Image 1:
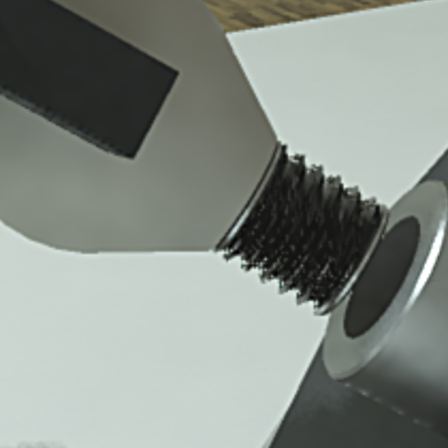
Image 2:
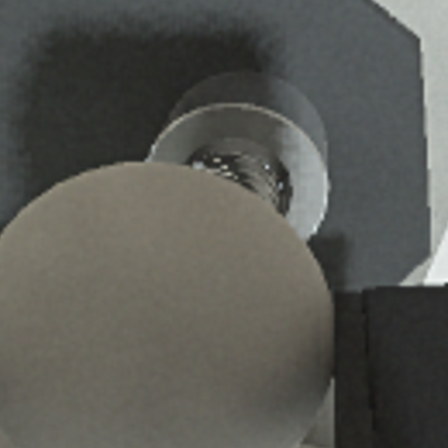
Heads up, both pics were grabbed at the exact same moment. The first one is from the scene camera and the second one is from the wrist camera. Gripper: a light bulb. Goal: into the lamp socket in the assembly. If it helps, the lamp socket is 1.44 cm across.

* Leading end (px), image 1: (355, 262)
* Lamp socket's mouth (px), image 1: (381, 277)
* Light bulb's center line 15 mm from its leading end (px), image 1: (233, 188)
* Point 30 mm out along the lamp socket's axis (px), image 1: (133, 142)
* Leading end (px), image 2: (231, 201)
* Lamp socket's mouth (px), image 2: (234, 190)
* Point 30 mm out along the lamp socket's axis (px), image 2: (202, 322)
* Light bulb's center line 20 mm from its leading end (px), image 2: (189, 275)
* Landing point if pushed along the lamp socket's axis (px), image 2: (234, 190)
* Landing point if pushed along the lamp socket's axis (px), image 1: (381, 276)
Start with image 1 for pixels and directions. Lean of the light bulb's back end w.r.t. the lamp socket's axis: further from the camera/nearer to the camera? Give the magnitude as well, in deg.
6 degrees further
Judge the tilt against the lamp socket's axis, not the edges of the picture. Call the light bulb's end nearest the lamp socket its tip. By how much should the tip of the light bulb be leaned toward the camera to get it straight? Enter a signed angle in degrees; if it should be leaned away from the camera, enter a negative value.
-6°
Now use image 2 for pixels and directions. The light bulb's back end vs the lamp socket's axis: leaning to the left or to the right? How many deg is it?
7 degrees left
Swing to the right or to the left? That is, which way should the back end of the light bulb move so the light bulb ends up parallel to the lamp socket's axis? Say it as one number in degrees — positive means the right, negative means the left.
+7
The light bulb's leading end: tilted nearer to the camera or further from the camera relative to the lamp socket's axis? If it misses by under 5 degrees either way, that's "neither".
neither
